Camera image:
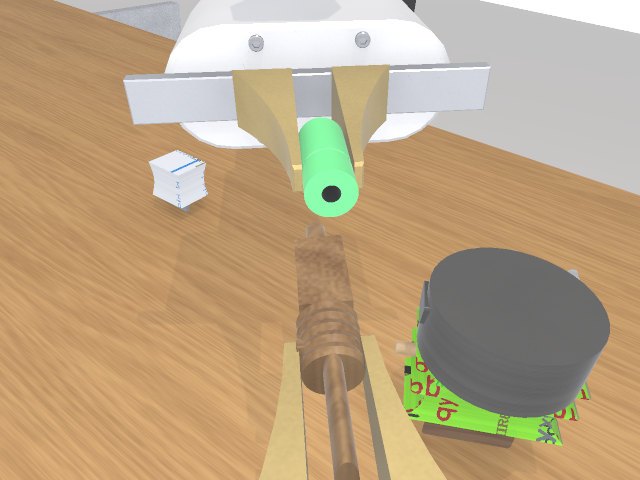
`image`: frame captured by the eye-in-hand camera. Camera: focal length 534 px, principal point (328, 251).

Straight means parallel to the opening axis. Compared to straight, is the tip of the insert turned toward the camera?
Yes
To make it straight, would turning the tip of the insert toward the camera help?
No
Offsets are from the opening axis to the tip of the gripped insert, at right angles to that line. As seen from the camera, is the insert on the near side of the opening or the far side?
far
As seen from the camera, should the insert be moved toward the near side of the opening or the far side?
near
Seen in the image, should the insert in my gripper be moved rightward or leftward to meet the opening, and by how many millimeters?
Rightward, 4.9 mm
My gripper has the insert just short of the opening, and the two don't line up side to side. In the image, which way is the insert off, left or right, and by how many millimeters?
Left, 4.9 mm
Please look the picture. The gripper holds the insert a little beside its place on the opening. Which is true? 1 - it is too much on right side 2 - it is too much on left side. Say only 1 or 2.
2
